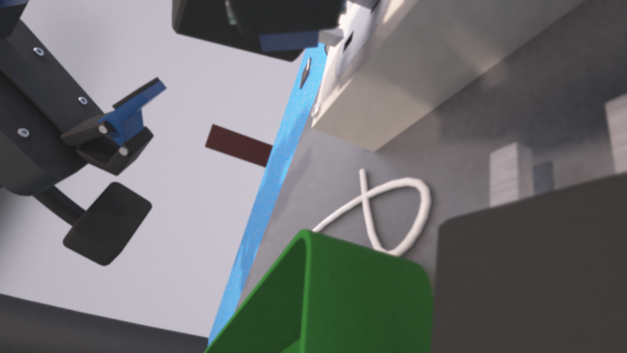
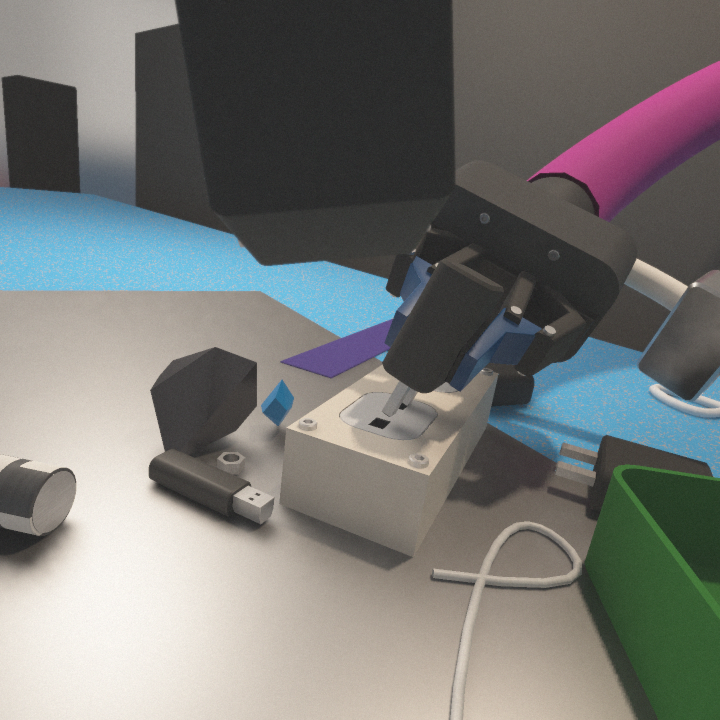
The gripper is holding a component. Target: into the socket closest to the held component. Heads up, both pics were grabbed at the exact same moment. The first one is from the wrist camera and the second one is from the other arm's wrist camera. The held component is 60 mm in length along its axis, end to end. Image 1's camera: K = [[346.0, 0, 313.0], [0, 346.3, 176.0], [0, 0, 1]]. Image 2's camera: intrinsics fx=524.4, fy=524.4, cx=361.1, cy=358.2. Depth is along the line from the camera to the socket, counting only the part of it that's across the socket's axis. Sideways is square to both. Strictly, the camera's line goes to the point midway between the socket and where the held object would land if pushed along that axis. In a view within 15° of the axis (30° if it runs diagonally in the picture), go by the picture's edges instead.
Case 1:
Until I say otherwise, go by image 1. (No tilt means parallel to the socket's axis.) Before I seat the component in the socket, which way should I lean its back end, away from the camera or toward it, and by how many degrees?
Away from the camera, by 20 degrees.
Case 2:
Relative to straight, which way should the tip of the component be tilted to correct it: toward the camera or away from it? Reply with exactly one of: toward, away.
toward
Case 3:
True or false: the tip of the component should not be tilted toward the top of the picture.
True
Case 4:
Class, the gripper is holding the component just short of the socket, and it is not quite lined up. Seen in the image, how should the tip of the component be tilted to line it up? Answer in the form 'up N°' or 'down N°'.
down 5°
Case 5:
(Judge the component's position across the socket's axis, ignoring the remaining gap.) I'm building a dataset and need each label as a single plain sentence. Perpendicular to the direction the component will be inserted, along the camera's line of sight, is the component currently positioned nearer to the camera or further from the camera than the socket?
It is positioned nearer to the camera.
